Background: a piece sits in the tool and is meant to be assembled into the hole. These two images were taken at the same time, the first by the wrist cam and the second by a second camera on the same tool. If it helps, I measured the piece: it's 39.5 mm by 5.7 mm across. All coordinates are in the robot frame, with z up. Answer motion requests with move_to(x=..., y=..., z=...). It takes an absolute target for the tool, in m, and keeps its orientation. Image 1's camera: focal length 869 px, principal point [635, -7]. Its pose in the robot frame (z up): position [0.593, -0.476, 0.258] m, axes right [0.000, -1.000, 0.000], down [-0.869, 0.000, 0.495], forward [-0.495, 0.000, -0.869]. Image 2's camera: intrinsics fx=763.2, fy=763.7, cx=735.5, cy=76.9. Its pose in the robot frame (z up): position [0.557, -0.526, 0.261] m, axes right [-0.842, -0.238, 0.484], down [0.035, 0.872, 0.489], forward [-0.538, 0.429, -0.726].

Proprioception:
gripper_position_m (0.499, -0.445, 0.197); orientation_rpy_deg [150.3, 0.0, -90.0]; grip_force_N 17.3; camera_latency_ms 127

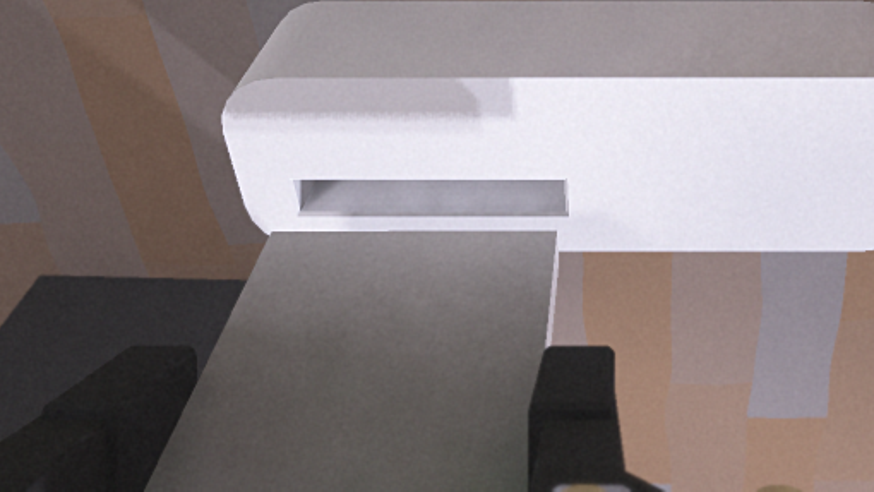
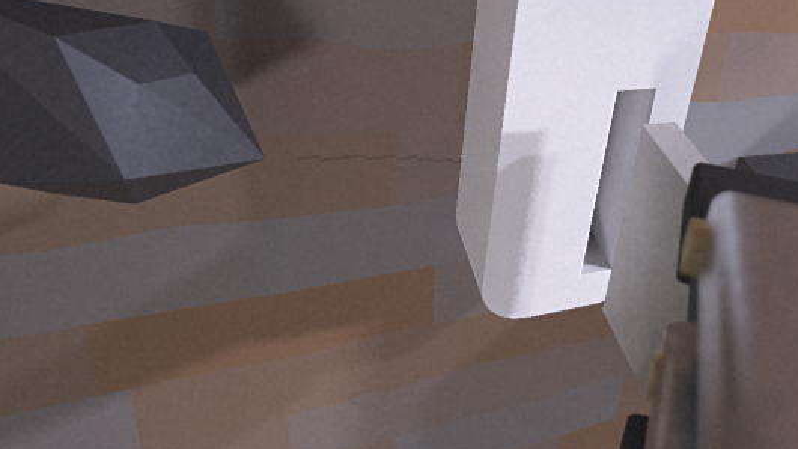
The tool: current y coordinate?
-0.445
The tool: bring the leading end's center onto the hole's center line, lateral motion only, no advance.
move_to(x=0.499, y=-0.445, z=0.197)
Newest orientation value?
[150.3, 0.0, -90.0]
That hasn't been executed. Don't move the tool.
move_to(x=0.499, y=-0.445, z=0.197)
